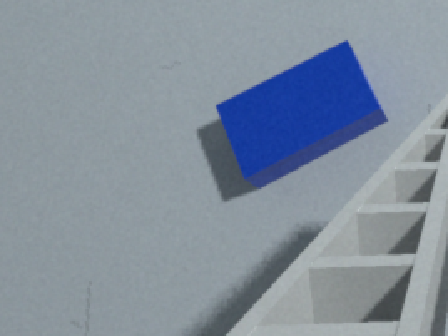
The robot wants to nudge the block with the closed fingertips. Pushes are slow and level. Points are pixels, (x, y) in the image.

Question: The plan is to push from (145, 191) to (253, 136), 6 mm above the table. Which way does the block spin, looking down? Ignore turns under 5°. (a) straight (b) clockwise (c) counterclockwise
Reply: a
